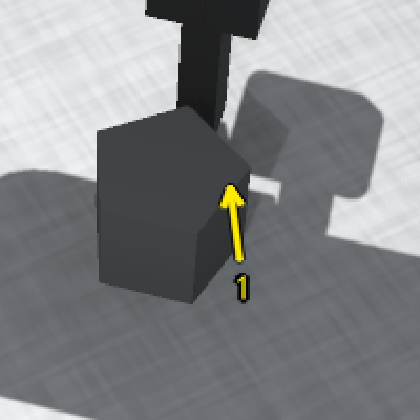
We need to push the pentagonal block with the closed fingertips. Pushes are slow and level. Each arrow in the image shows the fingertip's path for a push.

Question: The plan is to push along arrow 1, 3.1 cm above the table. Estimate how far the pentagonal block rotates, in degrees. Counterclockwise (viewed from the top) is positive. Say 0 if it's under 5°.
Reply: 19
